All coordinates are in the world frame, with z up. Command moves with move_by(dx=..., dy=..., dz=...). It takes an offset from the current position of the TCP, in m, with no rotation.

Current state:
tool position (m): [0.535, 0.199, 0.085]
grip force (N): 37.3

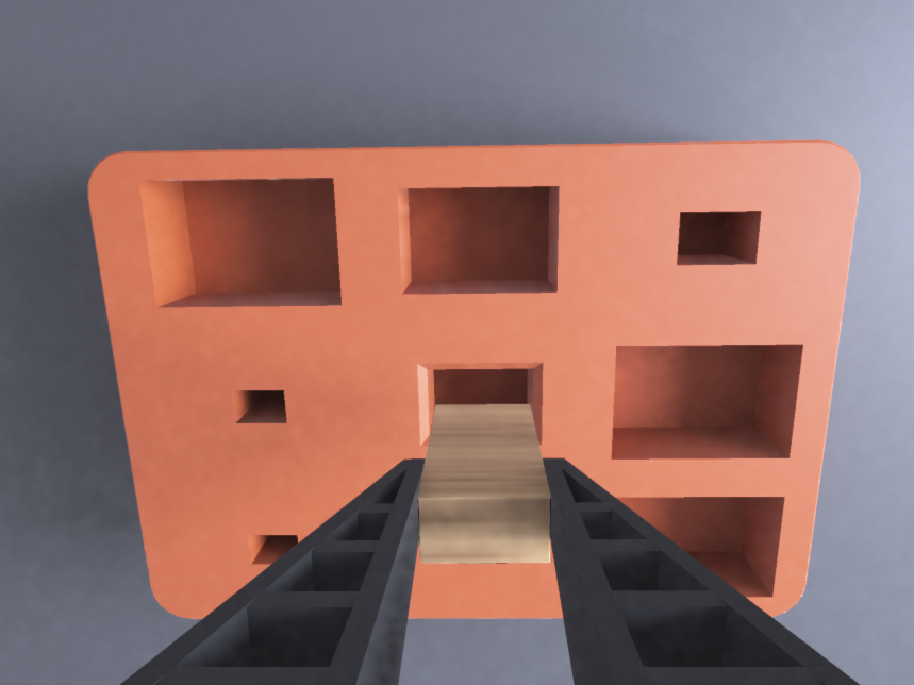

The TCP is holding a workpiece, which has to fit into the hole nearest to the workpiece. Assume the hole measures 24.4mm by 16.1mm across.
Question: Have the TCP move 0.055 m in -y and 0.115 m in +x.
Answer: move_by(dx=0.115, dy=-0.055, dz=0.000)
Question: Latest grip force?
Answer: 37.3 N
